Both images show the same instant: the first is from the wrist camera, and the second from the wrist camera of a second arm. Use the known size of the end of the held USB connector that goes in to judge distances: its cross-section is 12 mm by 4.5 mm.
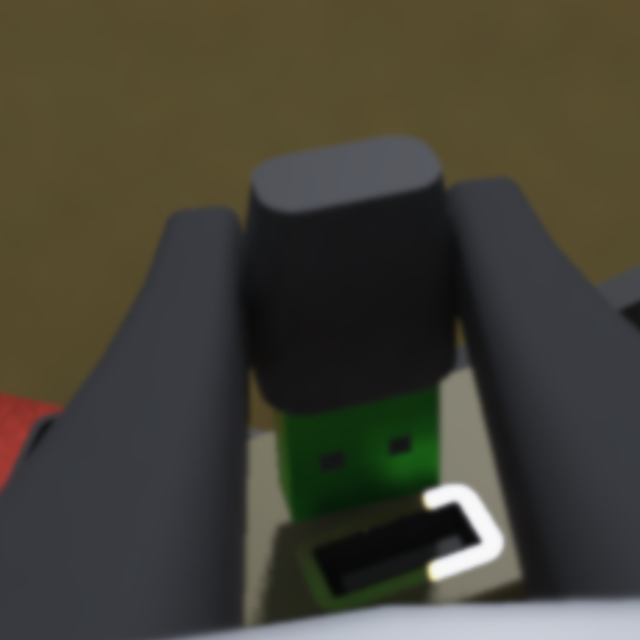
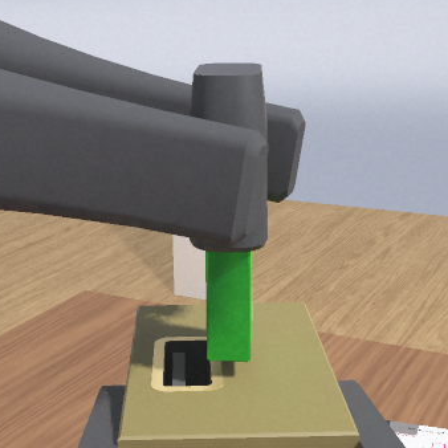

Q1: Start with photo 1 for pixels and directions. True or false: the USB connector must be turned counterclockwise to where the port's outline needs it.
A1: True
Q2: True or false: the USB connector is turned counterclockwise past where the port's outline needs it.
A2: False
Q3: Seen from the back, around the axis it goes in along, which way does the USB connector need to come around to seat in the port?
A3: Counterclockwise
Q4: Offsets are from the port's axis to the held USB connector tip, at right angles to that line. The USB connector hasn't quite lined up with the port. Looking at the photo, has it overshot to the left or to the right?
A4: It has overshot to the left.
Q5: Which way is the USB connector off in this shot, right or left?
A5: It's off to the left.
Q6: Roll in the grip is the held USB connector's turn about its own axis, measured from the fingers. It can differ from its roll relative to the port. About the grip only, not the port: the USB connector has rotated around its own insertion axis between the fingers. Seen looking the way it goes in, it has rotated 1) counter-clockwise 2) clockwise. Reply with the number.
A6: 1
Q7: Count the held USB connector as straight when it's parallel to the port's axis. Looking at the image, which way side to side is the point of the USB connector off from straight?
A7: Left
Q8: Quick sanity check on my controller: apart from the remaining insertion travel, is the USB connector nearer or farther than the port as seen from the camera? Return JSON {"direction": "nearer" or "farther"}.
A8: {"direction": "farther"}
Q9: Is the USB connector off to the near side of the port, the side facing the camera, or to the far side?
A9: far
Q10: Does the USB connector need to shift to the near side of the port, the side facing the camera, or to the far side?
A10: near
